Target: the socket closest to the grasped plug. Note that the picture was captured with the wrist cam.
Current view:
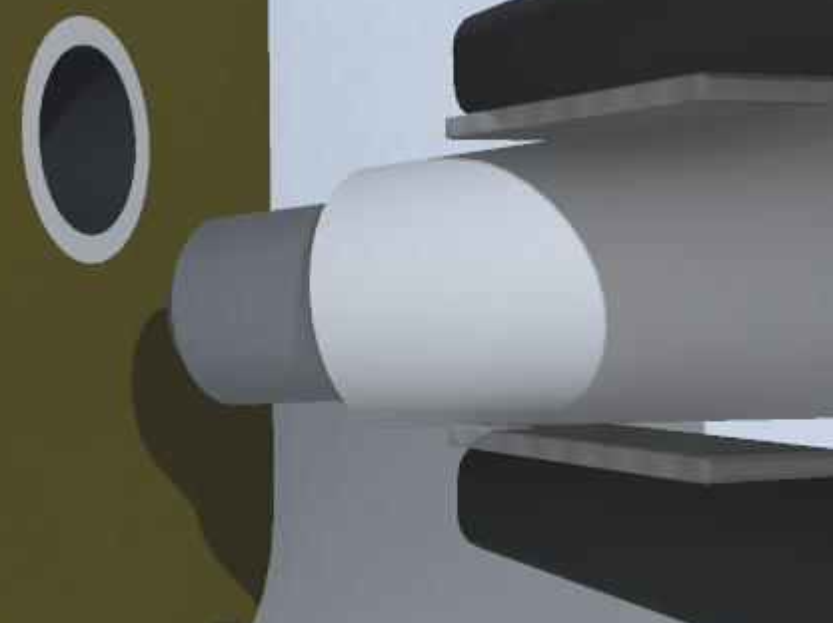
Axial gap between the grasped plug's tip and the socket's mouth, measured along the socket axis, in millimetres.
7.8 mm

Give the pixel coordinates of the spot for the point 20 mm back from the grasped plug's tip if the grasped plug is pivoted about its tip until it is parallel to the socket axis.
(494, 312)

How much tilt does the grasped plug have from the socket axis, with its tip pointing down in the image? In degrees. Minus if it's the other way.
4.5

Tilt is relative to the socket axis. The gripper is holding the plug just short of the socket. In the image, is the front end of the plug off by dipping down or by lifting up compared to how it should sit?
down

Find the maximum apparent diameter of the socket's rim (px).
191

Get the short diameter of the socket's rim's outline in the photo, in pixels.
97

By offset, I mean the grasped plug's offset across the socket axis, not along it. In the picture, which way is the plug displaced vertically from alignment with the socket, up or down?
Down

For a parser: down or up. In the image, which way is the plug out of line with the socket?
down

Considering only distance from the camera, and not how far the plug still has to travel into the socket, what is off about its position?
It is too far from the camera

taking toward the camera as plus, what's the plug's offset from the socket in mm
-2.2 mm

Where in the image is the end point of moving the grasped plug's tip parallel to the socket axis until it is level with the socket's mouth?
(110, 312)

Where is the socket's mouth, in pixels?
(89, 140)

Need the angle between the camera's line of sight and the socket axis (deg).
59.5

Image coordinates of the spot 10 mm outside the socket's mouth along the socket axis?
(216, 131)

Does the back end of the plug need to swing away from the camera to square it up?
Yes

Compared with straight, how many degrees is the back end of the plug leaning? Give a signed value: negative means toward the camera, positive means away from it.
-10.3°

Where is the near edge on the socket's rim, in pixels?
(38, 137)

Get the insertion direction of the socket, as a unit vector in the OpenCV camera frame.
[-0.82, 0.00, 0.57]

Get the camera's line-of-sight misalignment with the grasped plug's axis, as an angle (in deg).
53.0

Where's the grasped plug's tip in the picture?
(207, 312)

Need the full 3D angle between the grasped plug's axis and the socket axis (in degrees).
11.2
